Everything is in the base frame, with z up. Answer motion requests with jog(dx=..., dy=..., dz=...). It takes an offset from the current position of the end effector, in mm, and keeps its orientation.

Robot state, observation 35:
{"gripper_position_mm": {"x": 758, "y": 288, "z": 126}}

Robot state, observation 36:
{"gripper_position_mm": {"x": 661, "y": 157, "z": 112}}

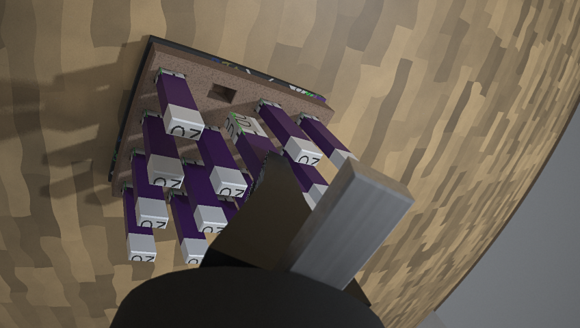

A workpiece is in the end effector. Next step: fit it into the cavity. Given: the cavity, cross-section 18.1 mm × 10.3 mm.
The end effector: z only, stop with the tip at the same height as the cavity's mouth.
jog(dx=0, dy=0, dz=-39)

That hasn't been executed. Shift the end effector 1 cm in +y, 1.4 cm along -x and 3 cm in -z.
jog(dx=-14, dy=10, dz=-30)

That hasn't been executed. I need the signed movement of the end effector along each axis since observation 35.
{"x": -97, "y": -131, "z": -14}
